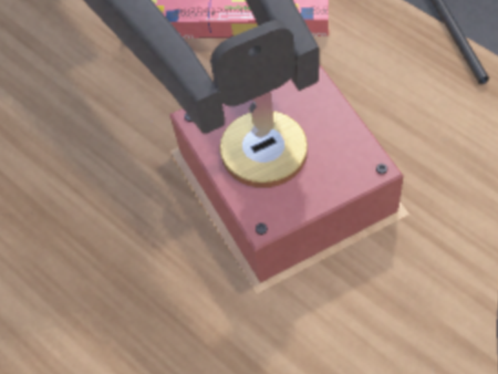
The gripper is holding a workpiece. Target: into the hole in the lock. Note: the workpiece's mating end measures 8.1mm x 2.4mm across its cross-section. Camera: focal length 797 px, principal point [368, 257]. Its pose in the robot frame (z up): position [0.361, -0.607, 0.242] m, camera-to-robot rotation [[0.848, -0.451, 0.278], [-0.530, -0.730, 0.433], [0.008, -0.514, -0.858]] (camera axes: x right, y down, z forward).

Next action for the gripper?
It's lined up and straight, so slide it straight in.

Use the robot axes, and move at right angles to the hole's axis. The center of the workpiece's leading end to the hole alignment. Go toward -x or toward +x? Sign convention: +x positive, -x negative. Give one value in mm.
0

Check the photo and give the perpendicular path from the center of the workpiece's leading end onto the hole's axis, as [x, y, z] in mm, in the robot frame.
[0.0, -0.1, 0.0]

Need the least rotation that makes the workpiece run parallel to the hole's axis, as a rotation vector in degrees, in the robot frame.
[0, 0, 0]

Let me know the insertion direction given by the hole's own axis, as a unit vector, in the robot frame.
[0.00, 0.07, -1.00]

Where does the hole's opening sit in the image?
[263, 144]

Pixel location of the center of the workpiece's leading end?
[262, 134]

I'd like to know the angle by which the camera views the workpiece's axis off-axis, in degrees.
36.6

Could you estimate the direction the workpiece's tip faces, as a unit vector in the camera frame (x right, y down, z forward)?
[-0.05, 0.46, 0.88]

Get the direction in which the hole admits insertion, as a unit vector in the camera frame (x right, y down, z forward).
[-0.04, 0.46, 0.89]

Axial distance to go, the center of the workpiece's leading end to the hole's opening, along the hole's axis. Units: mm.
6 mm

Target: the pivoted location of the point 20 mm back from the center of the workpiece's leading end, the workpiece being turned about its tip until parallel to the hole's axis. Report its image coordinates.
[257, 95]

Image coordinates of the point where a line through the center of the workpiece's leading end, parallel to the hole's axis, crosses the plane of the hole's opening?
[263, 144]
